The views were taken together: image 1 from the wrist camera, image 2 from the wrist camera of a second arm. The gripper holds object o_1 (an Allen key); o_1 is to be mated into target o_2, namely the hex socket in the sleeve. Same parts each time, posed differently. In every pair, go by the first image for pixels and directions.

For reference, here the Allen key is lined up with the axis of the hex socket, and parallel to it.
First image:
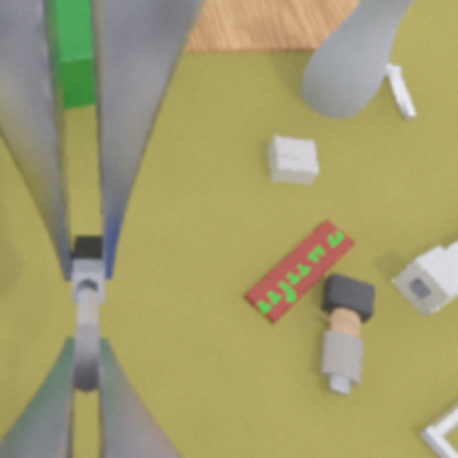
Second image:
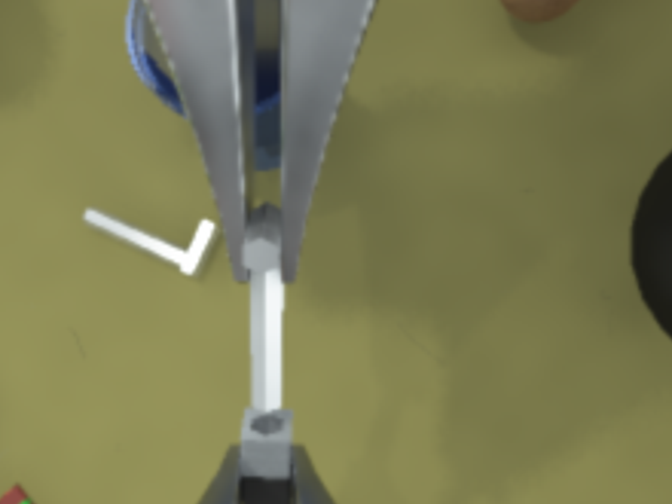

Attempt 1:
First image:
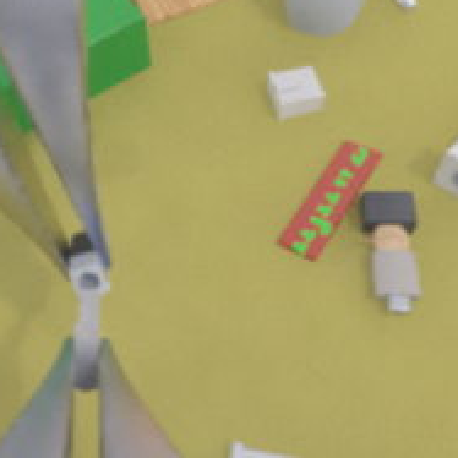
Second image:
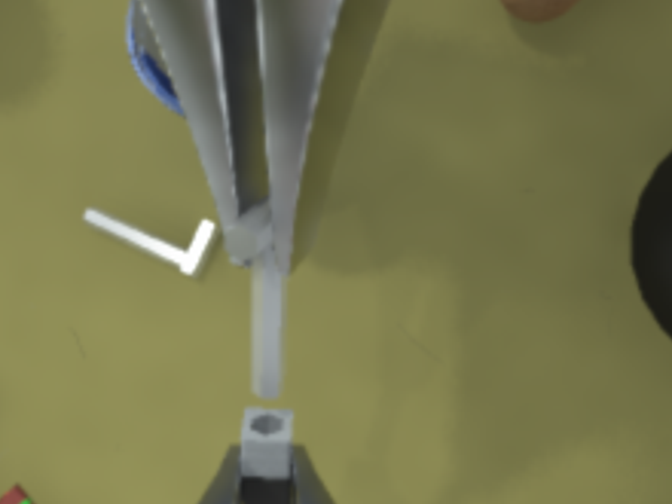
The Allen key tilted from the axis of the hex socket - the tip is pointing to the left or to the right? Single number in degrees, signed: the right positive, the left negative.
1
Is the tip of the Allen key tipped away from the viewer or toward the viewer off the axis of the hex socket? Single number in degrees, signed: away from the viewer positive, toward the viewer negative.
1
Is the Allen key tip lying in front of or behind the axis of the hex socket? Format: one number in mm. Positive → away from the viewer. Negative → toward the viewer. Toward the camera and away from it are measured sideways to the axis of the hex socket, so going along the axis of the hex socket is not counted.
1.5

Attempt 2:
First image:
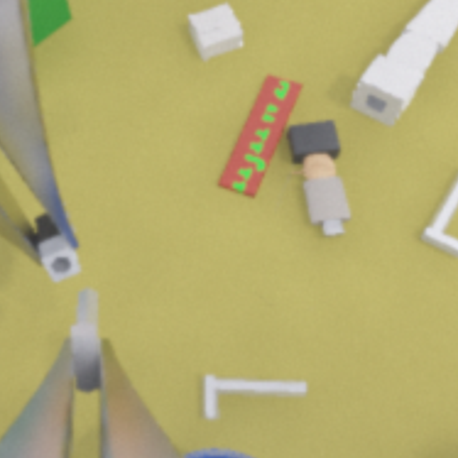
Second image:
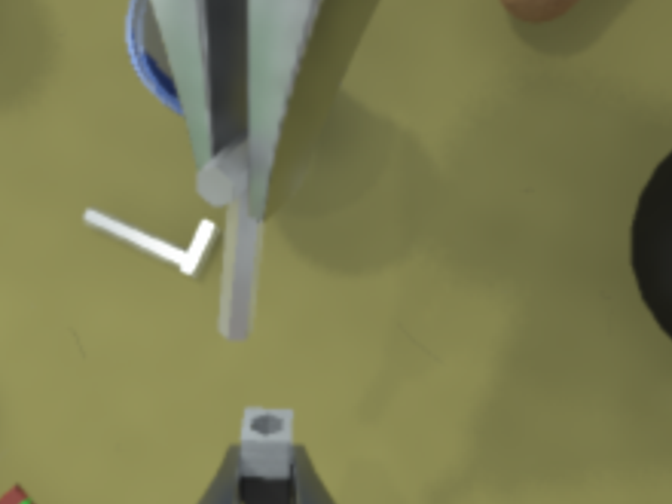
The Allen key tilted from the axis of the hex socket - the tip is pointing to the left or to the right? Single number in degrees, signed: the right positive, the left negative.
8
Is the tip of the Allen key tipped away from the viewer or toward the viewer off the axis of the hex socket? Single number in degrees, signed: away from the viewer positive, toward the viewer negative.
9
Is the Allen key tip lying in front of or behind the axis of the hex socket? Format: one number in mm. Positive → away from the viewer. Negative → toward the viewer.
-1.1

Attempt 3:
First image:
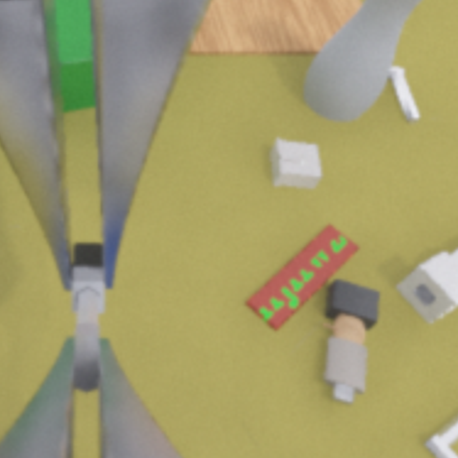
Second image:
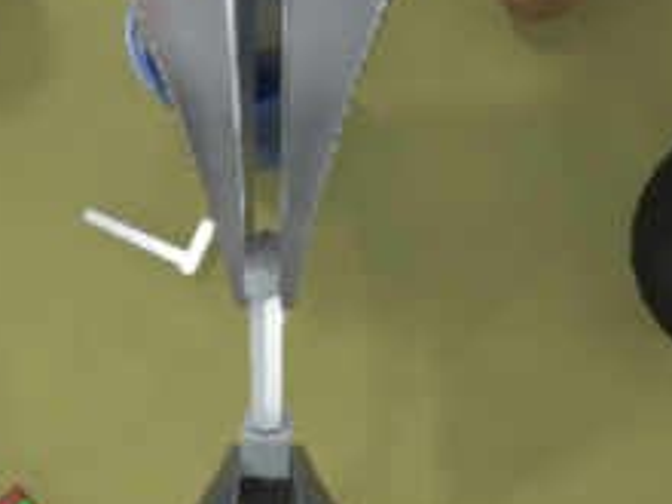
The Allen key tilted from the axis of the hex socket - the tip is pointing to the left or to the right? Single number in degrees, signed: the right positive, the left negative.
0
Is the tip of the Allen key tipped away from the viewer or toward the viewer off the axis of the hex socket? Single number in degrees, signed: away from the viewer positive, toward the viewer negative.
0
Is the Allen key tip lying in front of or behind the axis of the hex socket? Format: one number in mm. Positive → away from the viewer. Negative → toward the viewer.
-0.2

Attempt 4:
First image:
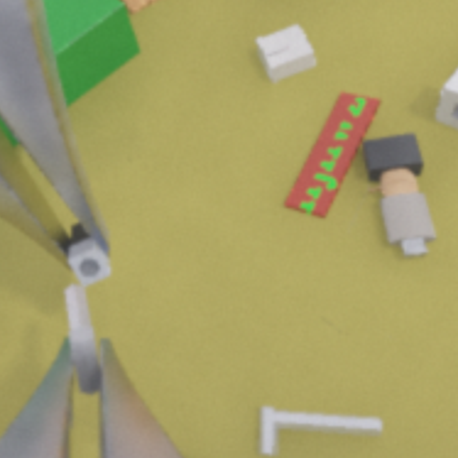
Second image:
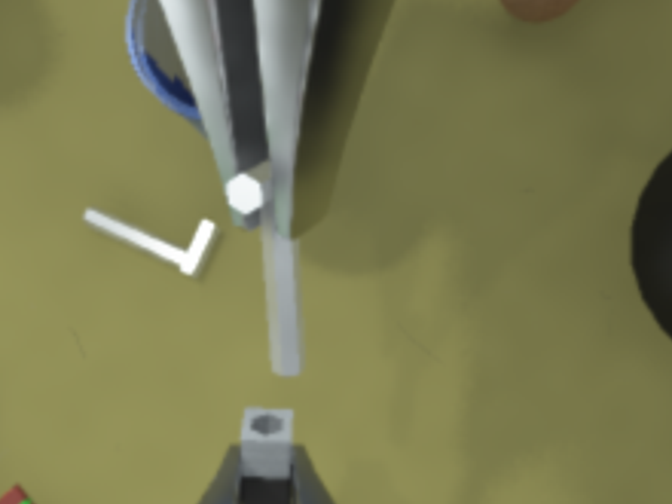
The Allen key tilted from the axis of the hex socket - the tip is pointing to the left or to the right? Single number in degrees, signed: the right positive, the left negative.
-7
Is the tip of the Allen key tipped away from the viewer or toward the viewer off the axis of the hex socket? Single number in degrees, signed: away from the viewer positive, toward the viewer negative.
-3
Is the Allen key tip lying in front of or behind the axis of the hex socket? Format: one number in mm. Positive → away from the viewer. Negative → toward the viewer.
1.2
